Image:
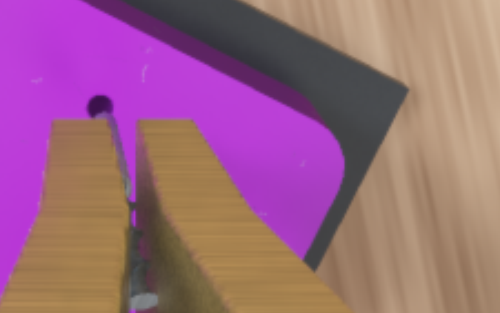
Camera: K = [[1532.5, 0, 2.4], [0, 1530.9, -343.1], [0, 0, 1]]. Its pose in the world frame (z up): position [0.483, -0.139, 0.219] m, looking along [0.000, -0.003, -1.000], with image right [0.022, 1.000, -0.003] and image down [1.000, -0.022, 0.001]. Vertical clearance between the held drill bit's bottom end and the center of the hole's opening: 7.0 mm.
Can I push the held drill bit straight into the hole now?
Yes. It's lined up and straight, so guide it straight in.
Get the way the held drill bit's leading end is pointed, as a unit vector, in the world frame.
[0.00, 0.00, -1.00]
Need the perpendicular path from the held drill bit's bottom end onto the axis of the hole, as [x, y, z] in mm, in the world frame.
[0.1, 0.0, 0.0]
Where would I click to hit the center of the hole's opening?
(100, 108)
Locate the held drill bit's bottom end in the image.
(104, 124)
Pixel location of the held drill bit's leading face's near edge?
(101, 111)
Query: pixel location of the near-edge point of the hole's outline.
(98, 95)
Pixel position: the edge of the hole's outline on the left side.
(87, 111)
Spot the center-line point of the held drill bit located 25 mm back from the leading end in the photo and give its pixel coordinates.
(119, 192)
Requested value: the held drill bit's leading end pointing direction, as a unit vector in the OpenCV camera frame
[0.00, 0.00, 1.00]
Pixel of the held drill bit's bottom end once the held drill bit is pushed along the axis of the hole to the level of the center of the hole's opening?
(101, 108)
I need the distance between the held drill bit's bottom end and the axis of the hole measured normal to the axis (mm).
0.1 mm
